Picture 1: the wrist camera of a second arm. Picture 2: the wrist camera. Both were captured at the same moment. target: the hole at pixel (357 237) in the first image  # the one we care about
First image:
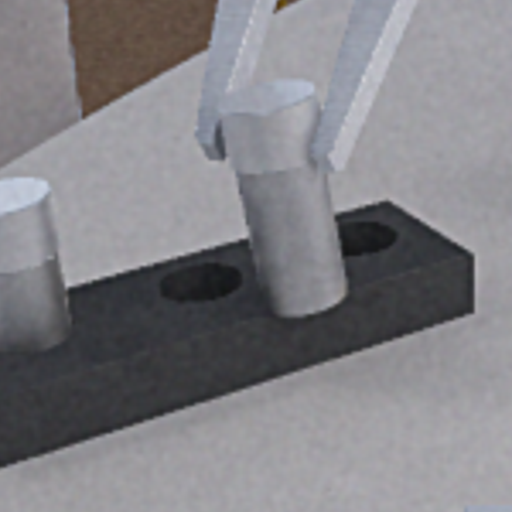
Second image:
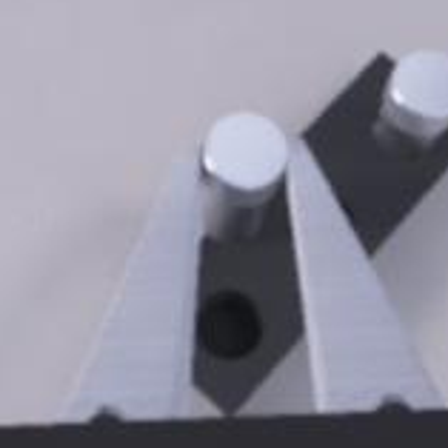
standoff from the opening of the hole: 0.09 cm
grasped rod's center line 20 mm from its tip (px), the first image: (287, 205)
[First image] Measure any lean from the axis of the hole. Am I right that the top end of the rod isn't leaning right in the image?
Yes
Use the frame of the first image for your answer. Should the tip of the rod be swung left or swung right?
It should be swung left.
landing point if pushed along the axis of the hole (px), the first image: (305, 298)
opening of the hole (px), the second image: (229, 324)
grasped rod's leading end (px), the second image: (230, 214)
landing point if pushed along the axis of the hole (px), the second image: (230, 215)
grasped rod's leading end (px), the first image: (305, 294)
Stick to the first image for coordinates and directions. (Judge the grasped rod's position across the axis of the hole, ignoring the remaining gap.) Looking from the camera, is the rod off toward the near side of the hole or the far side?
Near side
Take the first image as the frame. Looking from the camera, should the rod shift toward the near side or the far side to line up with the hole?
Far side
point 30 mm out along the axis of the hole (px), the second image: (229, 300)
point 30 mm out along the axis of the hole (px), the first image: (348, 112)
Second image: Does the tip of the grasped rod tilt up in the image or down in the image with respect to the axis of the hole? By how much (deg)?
2° down
